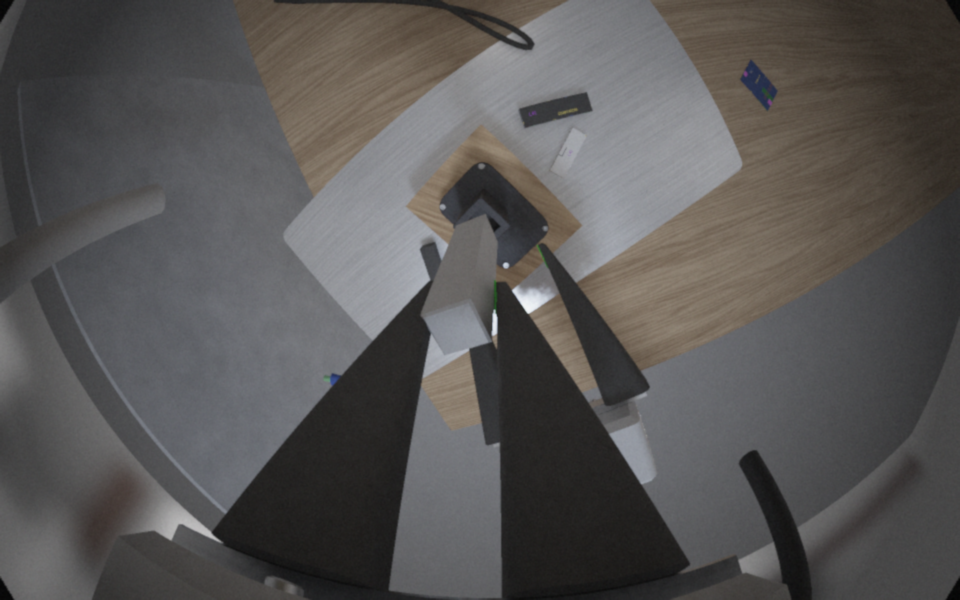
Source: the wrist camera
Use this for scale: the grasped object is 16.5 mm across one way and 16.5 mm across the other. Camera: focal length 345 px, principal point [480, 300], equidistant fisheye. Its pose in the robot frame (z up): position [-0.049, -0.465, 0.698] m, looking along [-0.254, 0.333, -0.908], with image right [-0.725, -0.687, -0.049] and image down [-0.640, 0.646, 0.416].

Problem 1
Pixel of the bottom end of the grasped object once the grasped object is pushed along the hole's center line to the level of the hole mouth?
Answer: [481, 216]
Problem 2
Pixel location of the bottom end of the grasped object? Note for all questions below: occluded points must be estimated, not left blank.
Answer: [477, 233]
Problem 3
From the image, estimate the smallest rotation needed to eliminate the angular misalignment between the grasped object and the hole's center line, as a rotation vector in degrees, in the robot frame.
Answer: [5, 3, 0]
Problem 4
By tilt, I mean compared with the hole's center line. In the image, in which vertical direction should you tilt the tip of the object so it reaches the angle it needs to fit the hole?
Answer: Down
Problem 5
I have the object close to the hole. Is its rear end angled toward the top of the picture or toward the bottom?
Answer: Bottom
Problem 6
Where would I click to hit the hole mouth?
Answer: [481, 226]
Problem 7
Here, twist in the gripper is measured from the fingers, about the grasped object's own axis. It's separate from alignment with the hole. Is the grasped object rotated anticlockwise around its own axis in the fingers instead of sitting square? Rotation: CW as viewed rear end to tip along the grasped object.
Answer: yes
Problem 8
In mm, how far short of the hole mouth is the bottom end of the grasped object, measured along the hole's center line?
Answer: Hard to tell when looking along the axis: roughly 32 to 56 mm. A look from the side would settle it.
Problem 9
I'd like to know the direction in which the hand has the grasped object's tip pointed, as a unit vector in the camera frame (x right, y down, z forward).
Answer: [0.06, -0.50, 0.86]
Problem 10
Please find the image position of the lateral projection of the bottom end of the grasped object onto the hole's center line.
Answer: [477, 244]
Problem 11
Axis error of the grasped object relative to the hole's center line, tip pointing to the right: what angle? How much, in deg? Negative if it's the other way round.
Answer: 1
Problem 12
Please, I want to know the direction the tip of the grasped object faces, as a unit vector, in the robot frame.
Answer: [0.06, -0.08, -0.99]
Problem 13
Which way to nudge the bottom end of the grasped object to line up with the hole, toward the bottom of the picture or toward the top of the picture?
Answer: down
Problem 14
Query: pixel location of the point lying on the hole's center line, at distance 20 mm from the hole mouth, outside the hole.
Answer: [479, 233]
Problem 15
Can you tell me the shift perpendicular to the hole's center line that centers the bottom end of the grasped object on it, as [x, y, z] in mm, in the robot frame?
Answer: [-4.4, 4.5, 0.0]
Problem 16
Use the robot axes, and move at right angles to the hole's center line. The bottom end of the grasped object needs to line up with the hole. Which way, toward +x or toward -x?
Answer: -x
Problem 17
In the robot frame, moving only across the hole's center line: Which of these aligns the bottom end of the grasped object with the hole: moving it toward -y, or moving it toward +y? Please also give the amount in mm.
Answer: 4.5 mm +y
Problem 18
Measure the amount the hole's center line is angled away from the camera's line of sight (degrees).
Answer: 13
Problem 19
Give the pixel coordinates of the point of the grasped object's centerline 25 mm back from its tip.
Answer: [473, 251]
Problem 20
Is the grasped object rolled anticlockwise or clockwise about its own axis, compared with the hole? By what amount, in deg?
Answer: 24° clockwise
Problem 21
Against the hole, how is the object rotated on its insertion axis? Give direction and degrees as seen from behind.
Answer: Clockwise 24°
